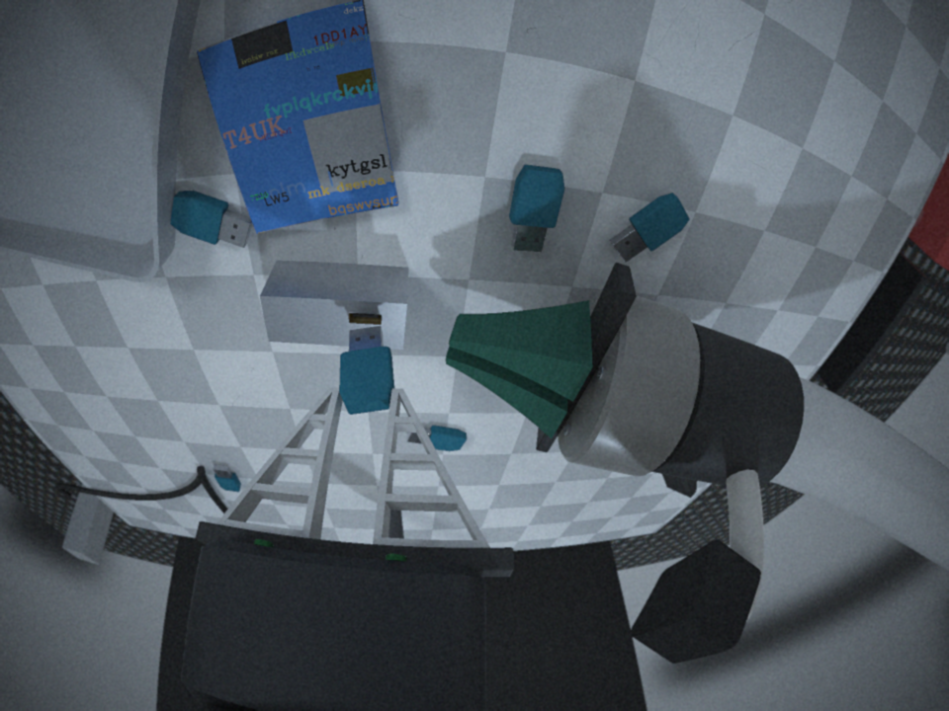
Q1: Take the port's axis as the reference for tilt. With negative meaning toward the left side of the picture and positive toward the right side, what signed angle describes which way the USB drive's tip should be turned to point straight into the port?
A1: +6°
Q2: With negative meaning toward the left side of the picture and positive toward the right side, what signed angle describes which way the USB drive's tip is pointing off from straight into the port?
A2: -6°
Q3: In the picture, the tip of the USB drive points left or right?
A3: left
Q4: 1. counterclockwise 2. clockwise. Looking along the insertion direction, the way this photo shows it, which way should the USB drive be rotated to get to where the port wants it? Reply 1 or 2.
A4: 2
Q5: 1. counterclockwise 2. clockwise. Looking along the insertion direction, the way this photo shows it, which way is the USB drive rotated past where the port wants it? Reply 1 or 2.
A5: 1
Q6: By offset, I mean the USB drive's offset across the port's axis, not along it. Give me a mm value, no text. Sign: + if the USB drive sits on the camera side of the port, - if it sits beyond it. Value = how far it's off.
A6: -1
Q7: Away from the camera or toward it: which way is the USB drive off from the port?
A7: away
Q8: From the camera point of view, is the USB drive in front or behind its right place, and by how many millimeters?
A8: Behind, 1 mm
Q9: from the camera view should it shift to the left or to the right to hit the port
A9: to the left
